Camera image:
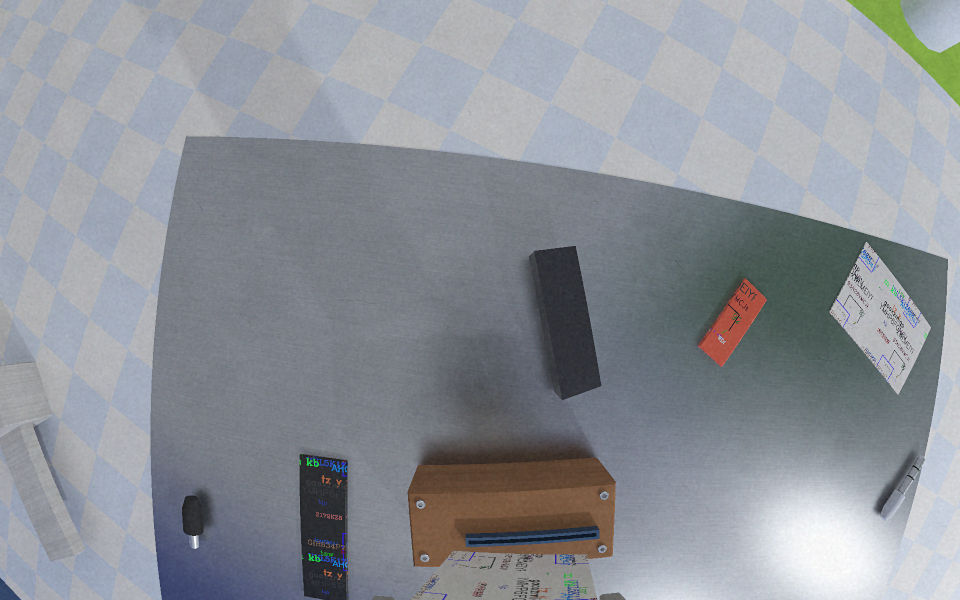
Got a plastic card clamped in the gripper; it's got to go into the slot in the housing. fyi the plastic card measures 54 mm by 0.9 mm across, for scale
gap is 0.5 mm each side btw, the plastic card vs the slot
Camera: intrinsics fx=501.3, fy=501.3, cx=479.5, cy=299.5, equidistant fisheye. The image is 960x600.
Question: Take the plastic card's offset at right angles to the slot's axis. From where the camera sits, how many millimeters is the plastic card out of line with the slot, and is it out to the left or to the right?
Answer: 6.9 mm, to the left

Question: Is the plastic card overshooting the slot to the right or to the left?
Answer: left

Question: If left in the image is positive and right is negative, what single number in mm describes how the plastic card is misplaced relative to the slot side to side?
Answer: +6.9 mm

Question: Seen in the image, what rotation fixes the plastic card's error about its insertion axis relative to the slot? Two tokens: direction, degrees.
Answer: anticlockwise 2

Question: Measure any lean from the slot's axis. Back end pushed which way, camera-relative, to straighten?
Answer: Away from the camera.

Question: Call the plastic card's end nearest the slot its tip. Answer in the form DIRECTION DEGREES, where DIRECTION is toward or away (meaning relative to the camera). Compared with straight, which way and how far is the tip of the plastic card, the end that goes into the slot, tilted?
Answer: away 15

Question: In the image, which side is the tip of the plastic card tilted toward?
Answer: Right
